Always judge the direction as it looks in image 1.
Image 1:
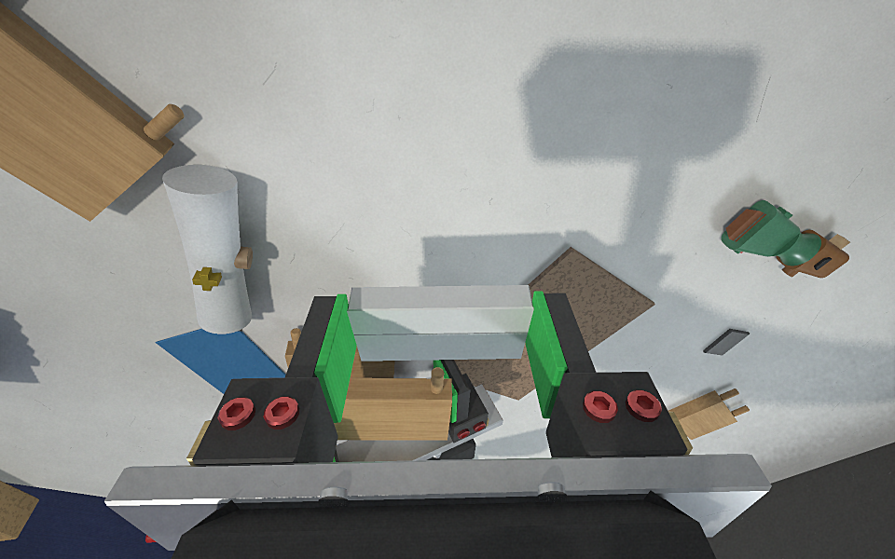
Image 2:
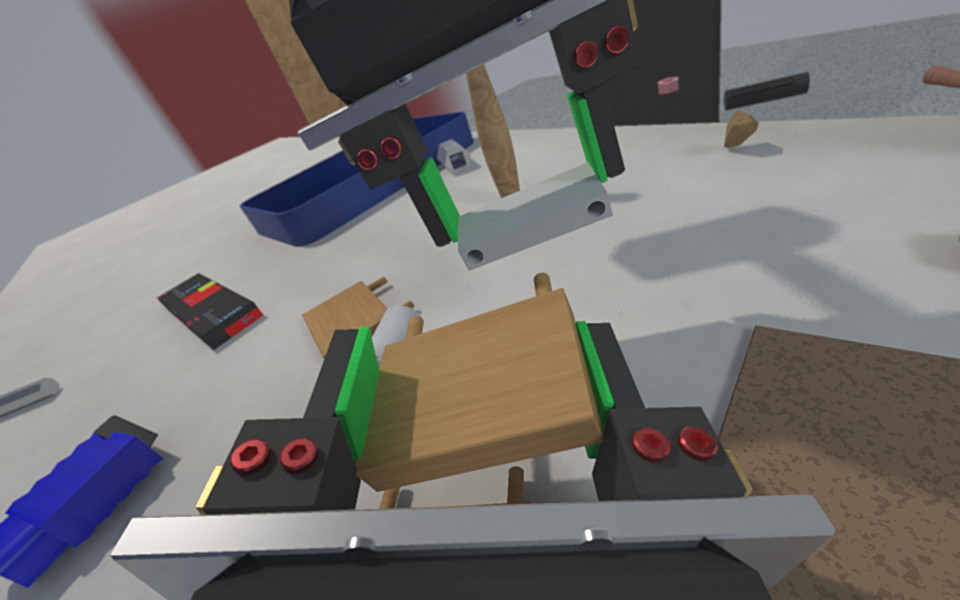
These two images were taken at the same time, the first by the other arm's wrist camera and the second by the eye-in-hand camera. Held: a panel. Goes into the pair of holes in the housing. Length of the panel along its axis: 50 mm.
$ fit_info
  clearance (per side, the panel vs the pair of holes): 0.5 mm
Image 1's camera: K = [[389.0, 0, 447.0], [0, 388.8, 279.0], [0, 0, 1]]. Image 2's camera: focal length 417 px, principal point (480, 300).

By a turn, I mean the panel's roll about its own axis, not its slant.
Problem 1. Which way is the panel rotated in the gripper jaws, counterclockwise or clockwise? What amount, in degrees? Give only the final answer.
23.5° clockwise
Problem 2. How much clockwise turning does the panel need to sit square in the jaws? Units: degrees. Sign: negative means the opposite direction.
-23.5
